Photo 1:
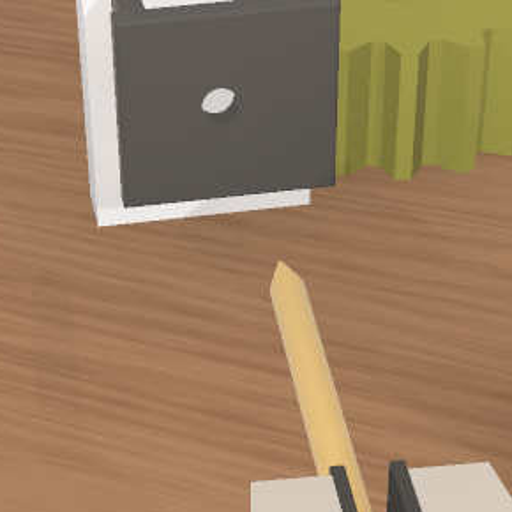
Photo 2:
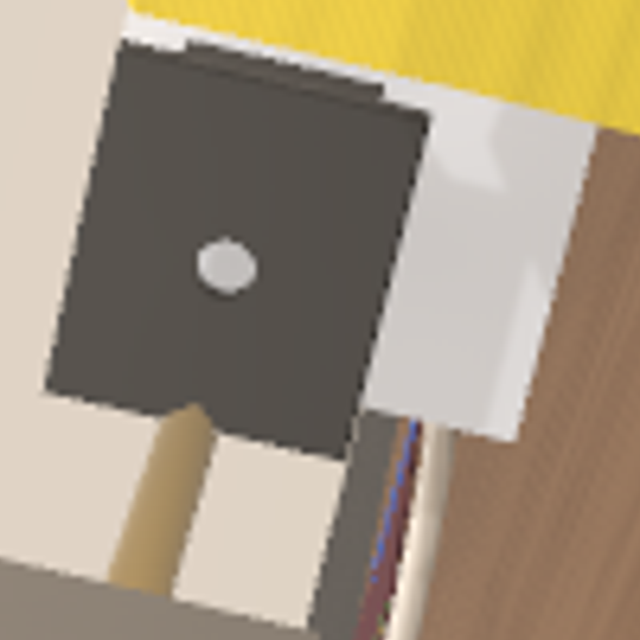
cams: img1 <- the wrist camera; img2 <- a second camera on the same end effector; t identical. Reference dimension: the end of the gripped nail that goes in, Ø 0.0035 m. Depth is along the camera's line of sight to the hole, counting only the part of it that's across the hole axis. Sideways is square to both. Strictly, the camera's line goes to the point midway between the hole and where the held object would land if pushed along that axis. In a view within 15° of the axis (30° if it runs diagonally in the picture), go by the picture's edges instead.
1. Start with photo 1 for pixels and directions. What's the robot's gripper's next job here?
Swing the gripped nail's back end 3 degrees right, pivoting on its tip. Shift the gripped nail 1 mm closer to the camera. Then push it straight in.

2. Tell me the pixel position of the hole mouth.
[220, 106]

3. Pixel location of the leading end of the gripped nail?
[280, 263]

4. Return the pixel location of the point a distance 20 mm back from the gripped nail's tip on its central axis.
[309, 370]

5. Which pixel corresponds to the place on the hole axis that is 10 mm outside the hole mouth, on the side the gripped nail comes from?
[235, 144]

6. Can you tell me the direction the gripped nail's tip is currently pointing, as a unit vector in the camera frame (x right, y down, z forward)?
[-0.08, -0.67, 0.74]

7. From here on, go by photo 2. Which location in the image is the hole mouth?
[224, 271]

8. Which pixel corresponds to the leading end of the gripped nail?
[195, 408]

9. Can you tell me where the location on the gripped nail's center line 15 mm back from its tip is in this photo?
[167, 498]

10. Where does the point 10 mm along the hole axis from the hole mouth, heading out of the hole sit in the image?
[212, 305]

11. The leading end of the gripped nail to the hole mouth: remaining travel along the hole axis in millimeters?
35 mm

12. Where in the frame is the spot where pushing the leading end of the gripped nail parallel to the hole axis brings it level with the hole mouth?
[240, 273]

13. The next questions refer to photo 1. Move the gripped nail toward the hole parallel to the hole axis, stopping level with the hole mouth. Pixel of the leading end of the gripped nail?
[221, 115]

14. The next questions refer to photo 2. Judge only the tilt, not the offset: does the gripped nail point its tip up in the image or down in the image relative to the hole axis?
Up

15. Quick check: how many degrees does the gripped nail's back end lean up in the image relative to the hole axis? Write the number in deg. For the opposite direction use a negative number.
-3

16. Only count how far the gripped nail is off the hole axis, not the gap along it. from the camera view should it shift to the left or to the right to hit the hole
to the left

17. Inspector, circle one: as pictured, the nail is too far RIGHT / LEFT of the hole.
Right
